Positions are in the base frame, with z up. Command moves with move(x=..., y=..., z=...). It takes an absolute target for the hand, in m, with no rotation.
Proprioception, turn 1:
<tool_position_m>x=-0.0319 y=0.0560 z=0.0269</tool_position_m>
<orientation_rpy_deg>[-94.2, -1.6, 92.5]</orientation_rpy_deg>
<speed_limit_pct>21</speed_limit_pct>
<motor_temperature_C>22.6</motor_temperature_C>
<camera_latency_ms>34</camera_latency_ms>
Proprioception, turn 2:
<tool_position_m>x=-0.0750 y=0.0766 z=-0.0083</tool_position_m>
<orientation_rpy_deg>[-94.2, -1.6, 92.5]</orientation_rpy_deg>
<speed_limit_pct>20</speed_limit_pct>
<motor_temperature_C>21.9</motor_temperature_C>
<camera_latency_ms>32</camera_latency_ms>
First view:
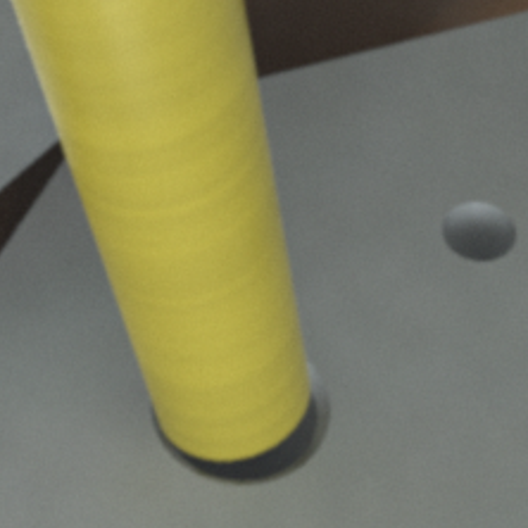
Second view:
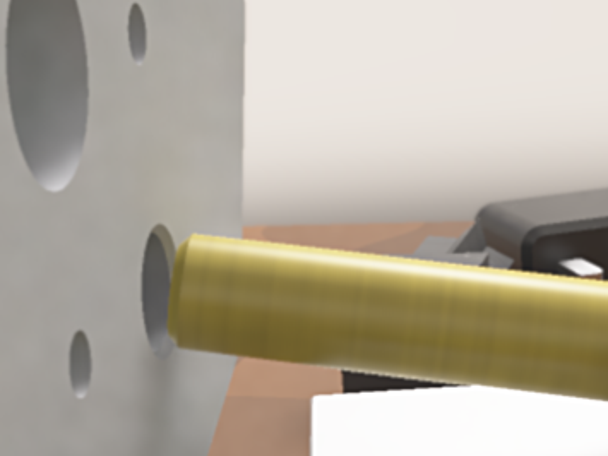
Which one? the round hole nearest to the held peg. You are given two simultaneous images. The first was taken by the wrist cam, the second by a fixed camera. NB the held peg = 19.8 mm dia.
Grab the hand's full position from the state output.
x=-0.0750 y=0.0766 z=-0.0083
